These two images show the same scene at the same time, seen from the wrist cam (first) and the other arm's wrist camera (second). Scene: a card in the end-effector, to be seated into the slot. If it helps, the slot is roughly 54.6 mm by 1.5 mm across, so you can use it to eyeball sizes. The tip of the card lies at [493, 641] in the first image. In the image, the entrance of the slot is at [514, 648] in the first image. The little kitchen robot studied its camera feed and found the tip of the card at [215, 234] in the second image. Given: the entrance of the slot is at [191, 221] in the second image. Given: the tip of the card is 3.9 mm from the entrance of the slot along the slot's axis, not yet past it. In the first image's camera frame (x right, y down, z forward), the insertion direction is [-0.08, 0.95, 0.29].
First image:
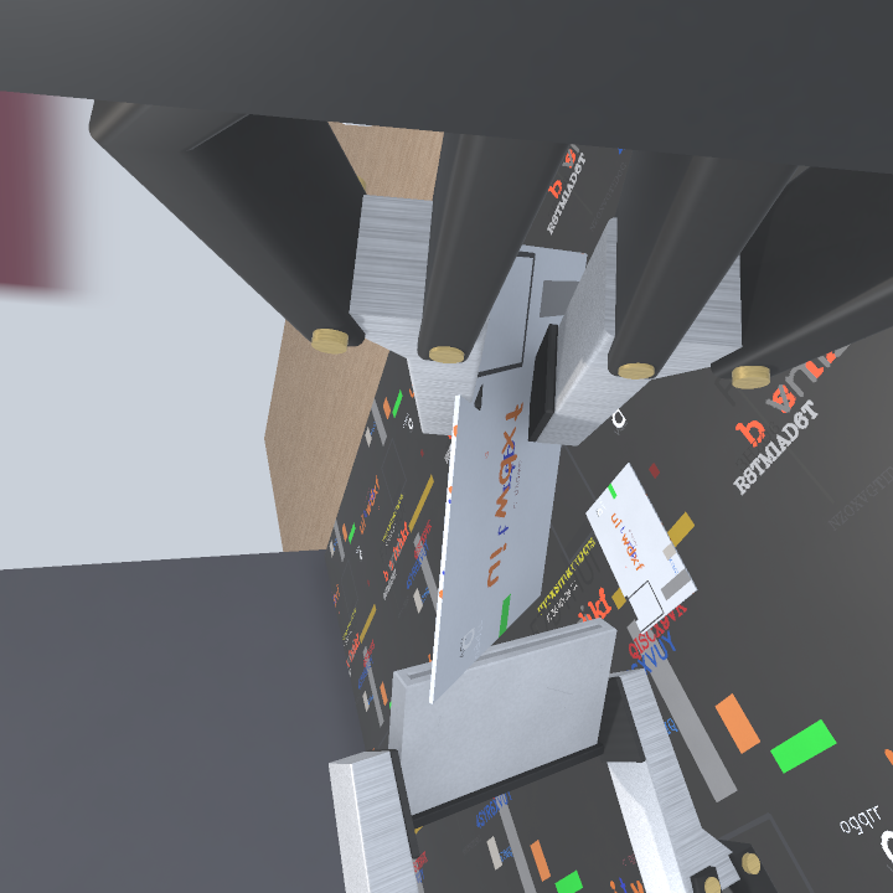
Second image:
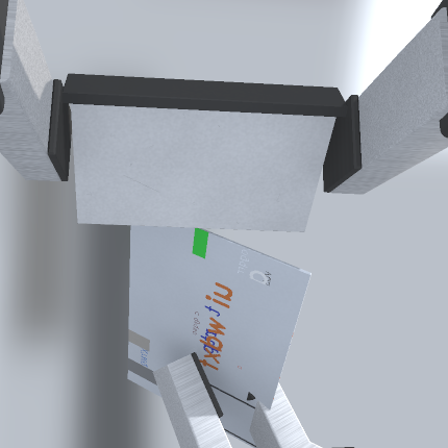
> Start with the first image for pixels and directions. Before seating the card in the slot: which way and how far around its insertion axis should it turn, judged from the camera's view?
clockwise 30°
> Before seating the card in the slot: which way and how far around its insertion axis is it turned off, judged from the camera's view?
counterclockwise 30°
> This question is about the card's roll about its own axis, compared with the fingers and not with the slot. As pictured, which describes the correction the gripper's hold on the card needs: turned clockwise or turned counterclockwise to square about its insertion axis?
It needs to be turned counterclockwise.
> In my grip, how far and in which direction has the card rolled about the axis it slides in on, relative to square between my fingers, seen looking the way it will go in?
30° clockwise
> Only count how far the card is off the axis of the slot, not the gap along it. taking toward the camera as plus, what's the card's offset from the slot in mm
+4.7 mm
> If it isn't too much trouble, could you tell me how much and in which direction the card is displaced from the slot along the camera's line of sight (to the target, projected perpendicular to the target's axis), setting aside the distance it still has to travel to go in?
4.7 mm toward the camera
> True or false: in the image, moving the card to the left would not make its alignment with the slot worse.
False
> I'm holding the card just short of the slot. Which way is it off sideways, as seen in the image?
Left.
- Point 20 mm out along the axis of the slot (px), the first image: [523, 571]
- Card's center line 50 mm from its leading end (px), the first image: [517, 429]
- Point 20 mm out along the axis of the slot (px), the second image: [186, 274]
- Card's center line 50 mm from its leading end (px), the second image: [199, 350]
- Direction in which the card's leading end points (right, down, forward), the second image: [0.06, -0.79, -0.62]
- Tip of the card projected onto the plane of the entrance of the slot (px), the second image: [217, 223]
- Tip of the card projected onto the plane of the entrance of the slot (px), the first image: [491, 656]
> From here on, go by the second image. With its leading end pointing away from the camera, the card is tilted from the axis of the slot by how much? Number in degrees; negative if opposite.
0
